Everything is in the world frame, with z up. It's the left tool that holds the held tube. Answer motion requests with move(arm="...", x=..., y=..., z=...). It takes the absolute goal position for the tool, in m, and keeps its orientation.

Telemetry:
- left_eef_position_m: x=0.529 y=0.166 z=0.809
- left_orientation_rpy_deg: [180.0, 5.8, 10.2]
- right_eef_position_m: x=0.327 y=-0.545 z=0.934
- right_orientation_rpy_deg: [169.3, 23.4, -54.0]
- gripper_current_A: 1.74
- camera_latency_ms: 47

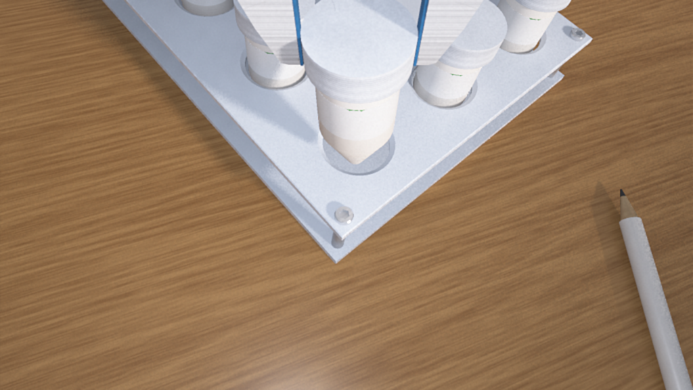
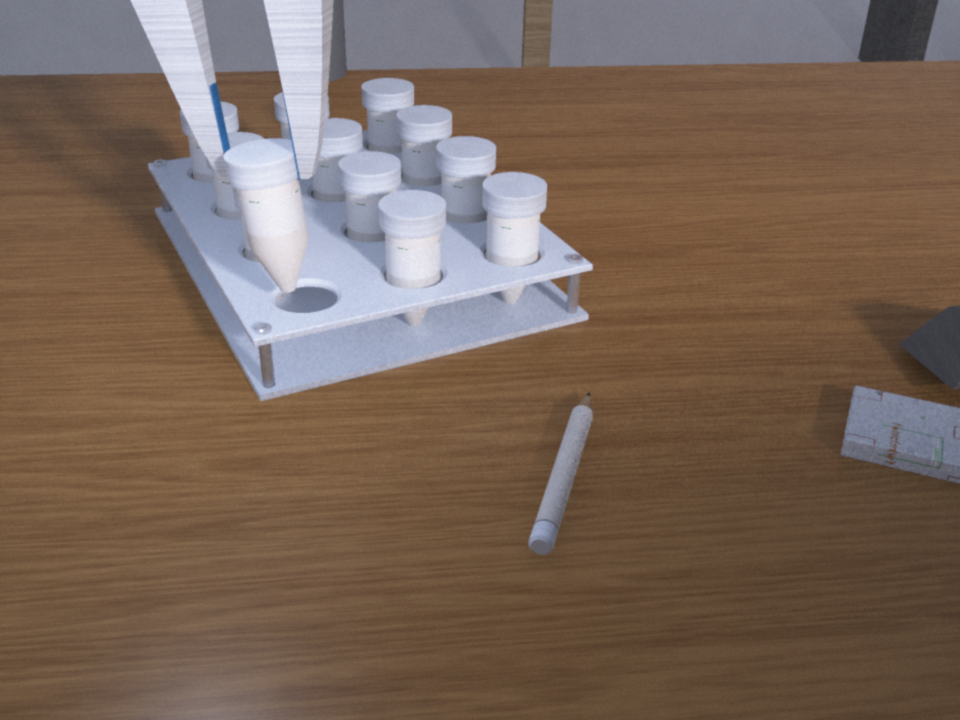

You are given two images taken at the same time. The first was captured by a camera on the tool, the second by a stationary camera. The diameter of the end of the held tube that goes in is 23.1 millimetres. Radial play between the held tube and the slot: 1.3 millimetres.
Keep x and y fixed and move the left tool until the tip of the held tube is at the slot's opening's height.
move(arm="left", x=0.529, y=0.166, z=0.800)
